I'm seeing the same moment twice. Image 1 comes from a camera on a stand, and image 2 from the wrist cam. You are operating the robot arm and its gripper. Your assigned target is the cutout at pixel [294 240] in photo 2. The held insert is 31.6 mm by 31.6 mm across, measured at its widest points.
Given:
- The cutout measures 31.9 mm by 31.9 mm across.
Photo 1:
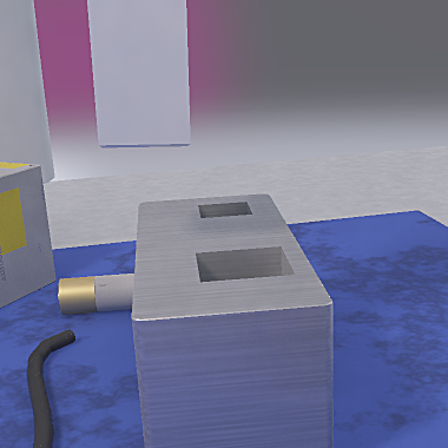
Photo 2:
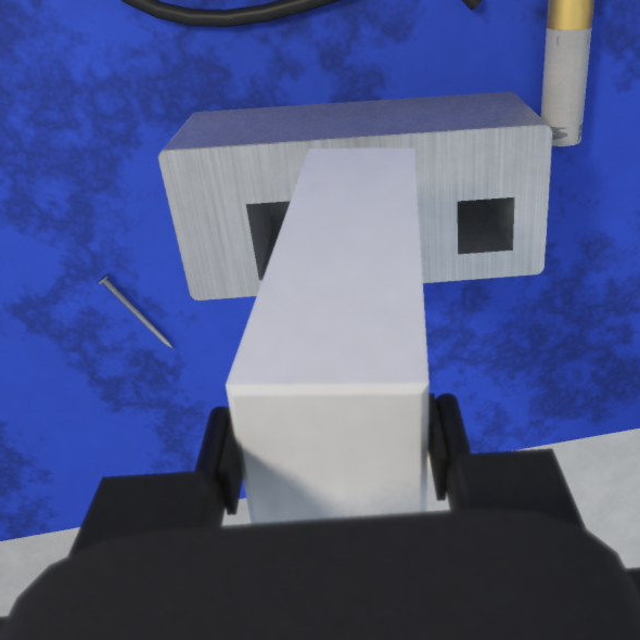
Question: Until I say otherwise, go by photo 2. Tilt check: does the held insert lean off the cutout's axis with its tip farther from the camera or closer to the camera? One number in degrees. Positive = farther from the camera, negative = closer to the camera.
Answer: -3

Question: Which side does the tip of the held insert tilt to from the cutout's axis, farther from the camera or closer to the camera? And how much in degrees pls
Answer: 3 deg closer

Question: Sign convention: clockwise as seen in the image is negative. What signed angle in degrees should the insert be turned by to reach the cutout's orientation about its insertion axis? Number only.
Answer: 2

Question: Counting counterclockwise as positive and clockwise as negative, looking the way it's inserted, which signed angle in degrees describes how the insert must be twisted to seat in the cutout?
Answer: 2°

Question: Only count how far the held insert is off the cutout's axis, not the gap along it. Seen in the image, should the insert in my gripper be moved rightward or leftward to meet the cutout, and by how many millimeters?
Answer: Leftward, 23 mm

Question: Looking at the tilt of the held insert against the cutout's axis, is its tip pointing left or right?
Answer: Right

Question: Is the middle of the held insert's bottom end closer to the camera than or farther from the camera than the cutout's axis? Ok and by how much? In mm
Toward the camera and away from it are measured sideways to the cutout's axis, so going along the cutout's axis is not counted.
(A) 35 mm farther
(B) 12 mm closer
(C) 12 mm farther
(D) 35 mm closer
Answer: D

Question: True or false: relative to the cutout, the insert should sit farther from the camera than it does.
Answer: True
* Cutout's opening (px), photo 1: (243, 263)
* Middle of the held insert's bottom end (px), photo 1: (146, 137)
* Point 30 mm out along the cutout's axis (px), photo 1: (239, 179)
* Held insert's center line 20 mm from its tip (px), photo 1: (143, 81)
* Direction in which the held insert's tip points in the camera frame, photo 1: [0.00, 0.91, 0.41]
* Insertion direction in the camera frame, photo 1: [0.04, 0.94, 0.35]
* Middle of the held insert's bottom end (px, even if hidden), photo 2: (363, 196)
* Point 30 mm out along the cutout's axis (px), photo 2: (288, 274)
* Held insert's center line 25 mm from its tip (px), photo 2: (360, 229)
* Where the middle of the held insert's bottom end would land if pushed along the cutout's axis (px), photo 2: (361, 158)
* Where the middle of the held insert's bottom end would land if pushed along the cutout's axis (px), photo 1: (156, 245)
